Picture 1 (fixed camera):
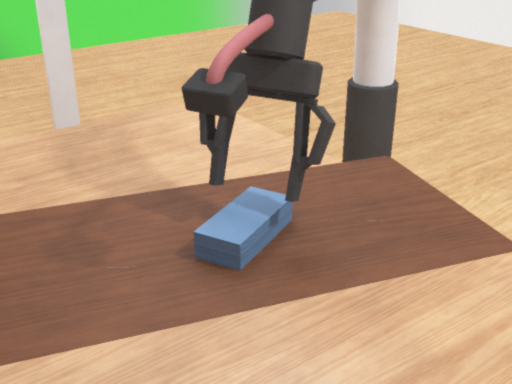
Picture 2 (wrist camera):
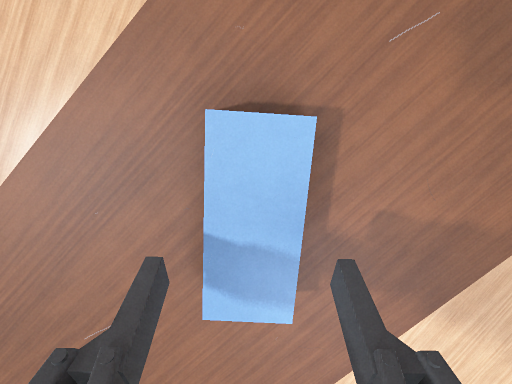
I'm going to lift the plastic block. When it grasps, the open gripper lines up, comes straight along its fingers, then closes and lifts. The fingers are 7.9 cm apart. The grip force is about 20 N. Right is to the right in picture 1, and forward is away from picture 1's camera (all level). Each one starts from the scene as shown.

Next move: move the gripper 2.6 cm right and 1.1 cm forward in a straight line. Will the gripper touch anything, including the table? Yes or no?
No

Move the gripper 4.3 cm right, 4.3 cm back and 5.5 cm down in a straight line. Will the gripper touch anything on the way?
Yes

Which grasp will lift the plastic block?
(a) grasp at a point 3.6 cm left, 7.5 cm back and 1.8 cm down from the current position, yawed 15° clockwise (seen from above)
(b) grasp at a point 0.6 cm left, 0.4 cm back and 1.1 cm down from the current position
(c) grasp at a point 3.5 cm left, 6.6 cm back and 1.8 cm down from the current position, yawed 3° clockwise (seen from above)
(c)

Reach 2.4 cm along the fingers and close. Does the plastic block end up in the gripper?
Yes.

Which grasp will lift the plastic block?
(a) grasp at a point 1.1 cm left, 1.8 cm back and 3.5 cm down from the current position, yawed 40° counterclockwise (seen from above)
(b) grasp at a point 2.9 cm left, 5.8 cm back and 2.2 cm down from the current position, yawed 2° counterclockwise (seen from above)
(b)

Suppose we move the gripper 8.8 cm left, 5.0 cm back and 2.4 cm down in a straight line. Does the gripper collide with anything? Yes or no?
Yes
